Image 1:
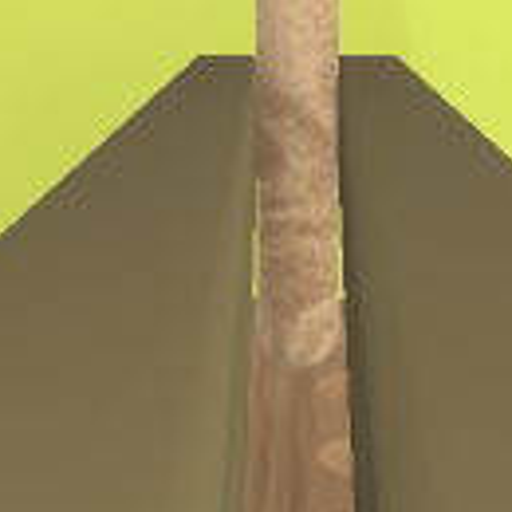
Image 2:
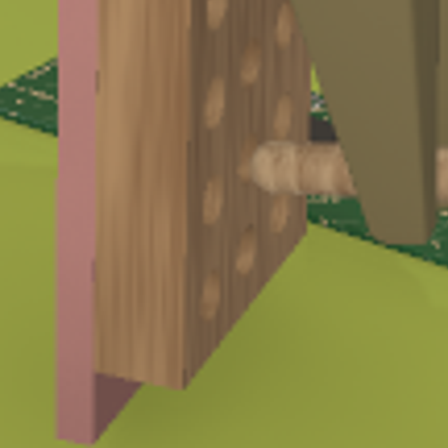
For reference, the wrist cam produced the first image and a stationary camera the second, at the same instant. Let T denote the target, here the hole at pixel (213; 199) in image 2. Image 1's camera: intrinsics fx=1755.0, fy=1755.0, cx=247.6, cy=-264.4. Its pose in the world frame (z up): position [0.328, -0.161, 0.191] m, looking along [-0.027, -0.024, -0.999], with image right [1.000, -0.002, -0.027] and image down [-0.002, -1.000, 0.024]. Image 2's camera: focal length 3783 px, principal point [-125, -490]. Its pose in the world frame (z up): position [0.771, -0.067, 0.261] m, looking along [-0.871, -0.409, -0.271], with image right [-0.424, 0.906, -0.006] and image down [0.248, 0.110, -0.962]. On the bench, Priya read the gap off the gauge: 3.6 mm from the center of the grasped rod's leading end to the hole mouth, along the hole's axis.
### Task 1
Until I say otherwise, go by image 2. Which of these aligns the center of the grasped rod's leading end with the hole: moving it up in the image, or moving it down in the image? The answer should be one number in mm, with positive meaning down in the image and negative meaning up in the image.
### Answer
5.4

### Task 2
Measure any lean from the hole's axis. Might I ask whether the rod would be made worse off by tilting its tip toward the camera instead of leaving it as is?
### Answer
No

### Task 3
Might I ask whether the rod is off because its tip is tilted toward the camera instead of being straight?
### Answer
No
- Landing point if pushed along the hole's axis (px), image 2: [227, 160]

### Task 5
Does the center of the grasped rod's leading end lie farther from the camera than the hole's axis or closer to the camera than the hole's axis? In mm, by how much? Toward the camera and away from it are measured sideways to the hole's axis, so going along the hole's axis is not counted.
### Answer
3.3 mm farther

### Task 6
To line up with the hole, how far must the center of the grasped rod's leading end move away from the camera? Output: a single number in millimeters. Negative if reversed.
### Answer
-3.3
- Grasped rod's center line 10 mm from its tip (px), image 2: [323, 168]
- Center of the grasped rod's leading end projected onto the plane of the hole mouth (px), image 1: [298, 402]

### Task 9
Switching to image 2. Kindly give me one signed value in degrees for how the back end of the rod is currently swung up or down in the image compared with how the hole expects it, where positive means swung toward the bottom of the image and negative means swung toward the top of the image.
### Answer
-8°

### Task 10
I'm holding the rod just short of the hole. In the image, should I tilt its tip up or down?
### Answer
Up
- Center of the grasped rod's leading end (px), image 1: [298, 362]
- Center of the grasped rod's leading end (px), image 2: [252, 165]
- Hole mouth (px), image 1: [359, 388]
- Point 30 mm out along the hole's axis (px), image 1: [358, 55]
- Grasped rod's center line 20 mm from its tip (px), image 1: [297, 147]
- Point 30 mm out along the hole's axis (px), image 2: [429, 242]

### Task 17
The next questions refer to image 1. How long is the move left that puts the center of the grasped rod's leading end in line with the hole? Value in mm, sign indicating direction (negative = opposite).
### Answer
-5.4

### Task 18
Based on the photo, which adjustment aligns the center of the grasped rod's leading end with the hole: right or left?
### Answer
Right
